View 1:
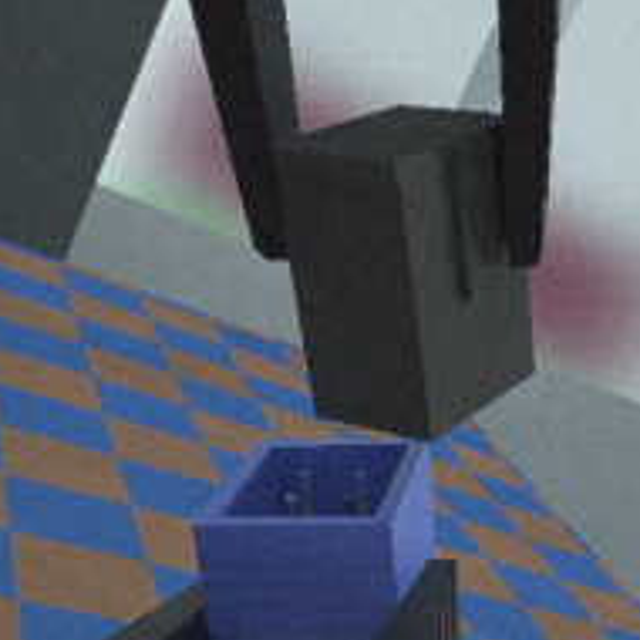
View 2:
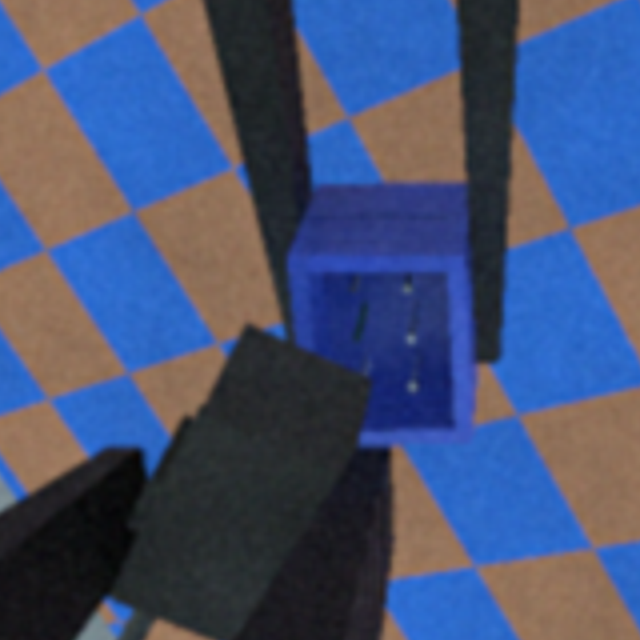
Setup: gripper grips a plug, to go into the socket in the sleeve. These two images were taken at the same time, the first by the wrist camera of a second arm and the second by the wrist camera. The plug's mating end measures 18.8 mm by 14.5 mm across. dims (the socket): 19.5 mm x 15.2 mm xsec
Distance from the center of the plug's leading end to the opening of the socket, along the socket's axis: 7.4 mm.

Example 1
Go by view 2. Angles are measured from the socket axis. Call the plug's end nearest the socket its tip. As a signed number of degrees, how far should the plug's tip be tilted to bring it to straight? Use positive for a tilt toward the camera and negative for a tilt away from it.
+6°
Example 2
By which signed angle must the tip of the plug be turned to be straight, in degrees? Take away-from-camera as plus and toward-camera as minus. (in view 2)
-6°
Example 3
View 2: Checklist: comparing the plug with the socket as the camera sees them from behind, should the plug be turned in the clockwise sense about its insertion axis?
No
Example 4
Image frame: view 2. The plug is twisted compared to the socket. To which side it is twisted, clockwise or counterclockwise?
Clockwise
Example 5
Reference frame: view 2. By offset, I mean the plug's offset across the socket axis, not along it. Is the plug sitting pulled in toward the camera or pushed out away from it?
Pushed out away from the camera, 7.9 mm.
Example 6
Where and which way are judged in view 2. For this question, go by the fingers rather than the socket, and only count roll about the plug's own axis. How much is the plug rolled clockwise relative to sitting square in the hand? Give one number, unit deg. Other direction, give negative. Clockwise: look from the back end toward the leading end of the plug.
28
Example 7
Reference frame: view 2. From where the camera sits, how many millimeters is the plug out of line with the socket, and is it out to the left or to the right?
9.1 mm, to the left
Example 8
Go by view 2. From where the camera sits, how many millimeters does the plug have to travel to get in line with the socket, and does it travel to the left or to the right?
9.1 mm, to the right
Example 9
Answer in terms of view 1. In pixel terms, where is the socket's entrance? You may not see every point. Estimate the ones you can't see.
(320, 478)
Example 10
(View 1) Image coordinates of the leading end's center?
(429, 396)
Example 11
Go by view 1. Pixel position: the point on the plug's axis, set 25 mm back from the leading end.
(400, 154)
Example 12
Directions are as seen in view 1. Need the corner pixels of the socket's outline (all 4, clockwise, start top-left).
(272, 445), (409, 445), (375, 516), (217, 516)
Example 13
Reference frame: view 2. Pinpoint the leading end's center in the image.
(274, 423)
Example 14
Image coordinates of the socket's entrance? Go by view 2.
(383, 353)
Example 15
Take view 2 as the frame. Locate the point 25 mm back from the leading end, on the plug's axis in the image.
(234, 529)
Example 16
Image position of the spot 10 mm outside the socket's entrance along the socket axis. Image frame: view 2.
(373, 395)
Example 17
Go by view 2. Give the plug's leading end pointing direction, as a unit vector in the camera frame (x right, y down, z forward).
[-0.07, -0.34, 0.94]
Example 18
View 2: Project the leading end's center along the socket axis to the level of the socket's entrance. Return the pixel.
(285, 392)
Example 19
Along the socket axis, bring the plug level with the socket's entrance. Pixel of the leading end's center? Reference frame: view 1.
(434, 462)
